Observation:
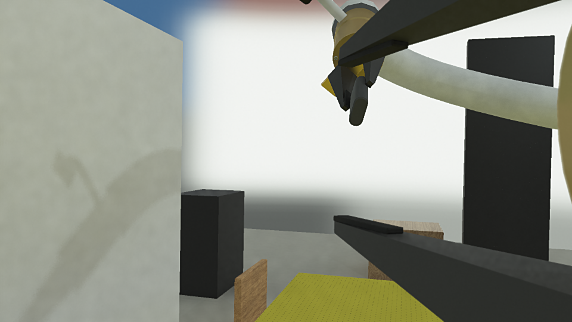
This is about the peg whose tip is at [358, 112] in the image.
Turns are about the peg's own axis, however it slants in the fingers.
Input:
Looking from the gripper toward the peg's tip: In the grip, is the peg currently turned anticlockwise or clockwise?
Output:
clockwise
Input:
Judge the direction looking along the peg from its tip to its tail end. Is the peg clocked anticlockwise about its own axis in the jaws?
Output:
yes
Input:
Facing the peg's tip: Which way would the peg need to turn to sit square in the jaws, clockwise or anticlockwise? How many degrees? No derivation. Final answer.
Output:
clockwise, 28°
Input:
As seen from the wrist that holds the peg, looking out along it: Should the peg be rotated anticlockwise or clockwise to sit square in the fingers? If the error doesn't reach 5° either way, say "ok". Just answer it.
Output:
anticlockwise
